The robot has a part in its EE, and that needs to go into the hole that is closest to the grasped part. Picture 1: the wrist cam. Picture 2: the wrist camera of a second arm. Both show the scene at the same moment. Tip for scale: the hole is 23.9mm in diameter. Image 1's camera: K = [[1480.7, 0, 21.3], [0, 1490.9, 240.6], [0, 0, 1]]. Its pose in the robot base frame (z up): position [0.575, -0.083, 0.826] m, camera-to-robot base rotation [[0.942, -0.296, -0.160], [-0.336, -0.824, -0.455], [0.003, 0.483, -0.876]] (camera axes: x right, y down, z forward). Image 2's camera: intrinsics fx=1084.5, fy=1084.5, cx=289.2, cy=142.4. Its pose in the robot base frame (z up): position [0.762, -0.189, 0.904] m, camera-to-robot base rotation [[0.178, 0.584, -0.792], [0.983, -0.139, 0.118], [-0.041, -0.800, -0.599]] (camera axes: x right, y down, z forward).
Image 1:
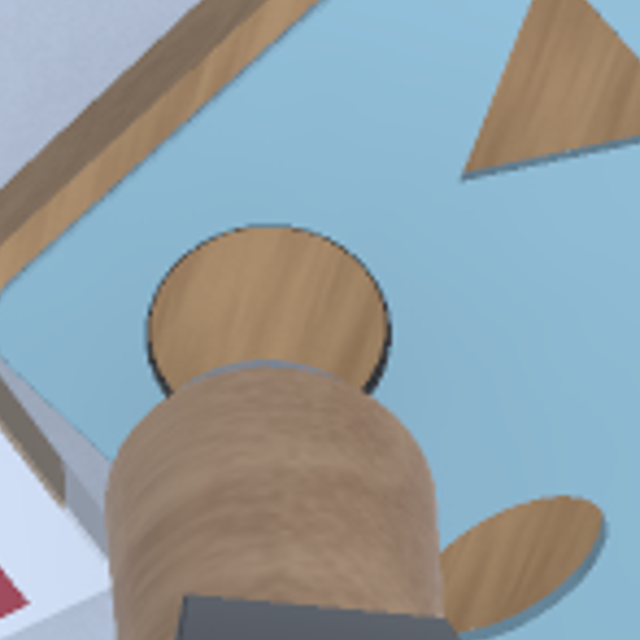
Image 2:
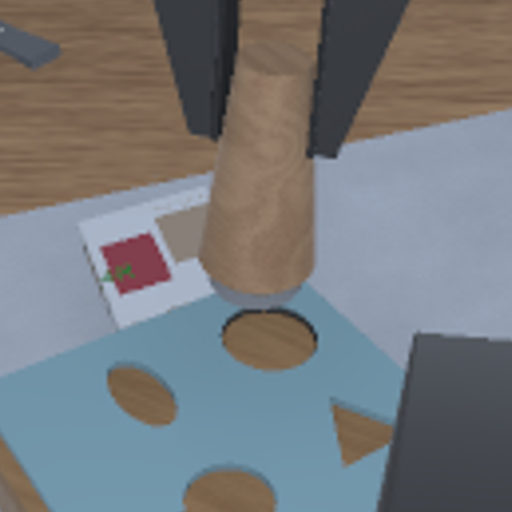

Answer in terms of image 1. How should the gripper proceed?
Move the part 1.2 mm right and 4.9 mm to the near side. Then slide it straight in.
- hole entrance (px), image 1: (267, 338)
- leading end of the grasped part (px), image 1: (264, 469)
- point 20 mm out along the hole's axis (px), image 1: (276, 438)
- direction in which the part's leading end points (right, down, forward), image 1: [0.11, -0.38, 0.92]
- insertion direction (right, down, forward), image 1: [0.11, -0.38, 0.92]
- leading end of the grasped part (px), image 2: (255, 279)
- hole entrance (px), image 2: (269, 336)
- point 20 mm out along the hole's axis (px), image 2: (275, 274)
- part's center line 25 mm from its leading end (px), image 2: (262, 196)
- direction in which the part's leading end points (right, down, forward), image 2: [-0.09, 0.85, 0.52]
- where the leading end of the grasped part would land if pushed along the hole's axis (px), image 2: (250, 332)
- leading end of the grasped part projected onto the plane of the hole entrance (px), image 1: (258, 382)
